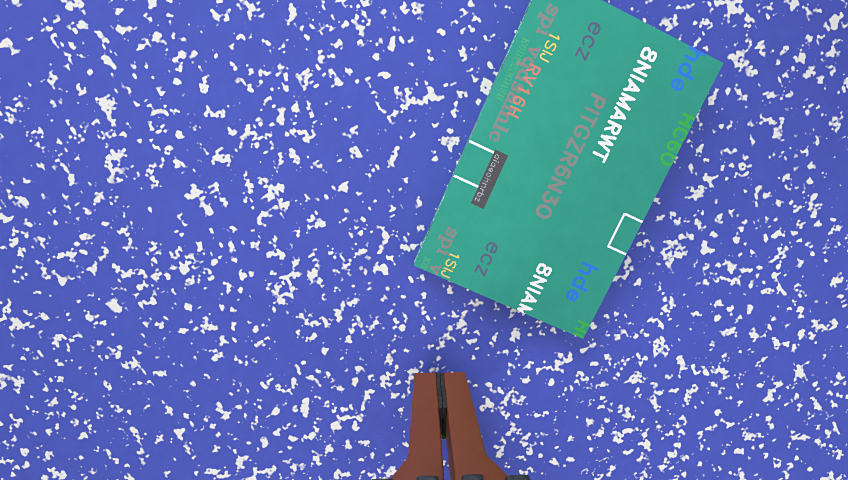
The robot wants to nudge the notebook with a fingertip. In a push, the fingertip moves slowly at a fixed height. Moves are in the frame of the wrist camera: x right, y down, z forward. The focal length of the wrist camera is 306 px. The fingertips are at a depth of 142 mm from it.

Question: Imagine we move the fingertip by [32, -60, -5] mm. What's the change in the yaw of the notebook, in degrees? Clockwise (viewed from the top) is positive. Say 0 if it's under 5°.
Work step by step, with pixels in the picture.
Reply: The push goes from [439, 388] to [512, 259].
In the picture, it goes mostly up.
The center of mass is at [559, 168].
The push's line passes through the center of mass.
Pushing up, through the center of mass, slides it with almost no turn.
Answer: 0
